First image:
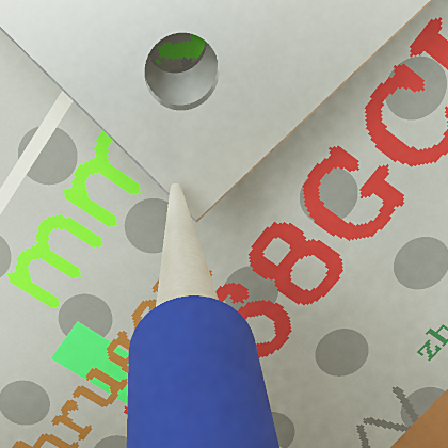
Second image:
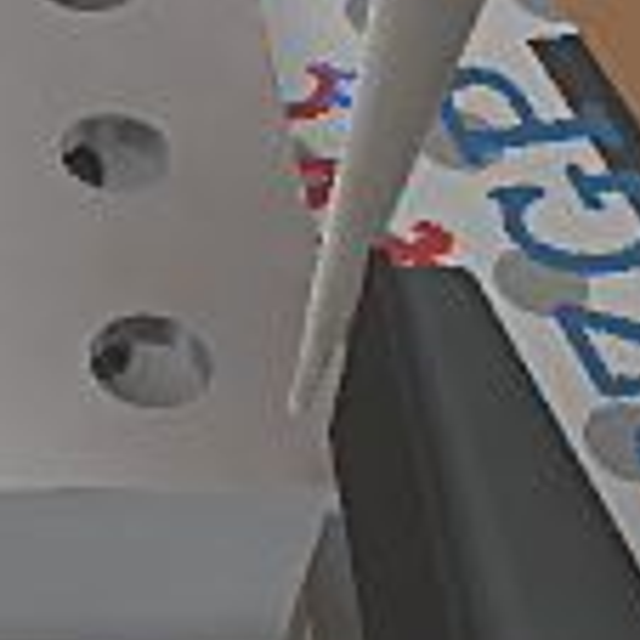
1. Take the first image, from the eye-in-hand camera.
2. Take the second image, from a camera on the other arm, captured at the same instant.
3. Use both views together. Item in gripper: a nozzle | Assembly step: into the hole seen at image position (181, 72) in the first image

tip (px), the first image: (175, 188)
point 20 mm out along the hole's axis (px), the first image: (187, 101)
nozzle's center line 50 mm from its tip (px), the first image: (190, 331)
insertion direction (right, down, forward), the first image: [0.00, -0.50, 0.86]
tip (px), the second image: (298, 408)
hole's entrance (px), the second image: (150, 361)
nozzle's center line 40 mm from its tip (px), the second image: (405, 70)
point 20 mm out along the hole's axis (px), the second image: (181, 211)
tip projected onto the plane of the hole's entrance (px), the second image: (283, 460)
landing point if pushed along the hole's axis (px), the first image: (174, 174)

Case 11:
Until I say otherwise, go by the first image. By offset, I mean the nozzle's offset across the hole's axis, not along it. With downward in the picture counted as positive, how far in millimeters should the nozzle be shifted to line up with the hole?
-16 mm

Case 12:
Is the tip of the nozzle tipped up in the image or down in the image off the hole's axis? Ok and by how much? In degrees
up, 1 deg

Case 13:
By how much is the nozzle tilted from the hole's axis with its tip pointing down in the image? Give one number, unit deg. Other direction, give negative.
-1
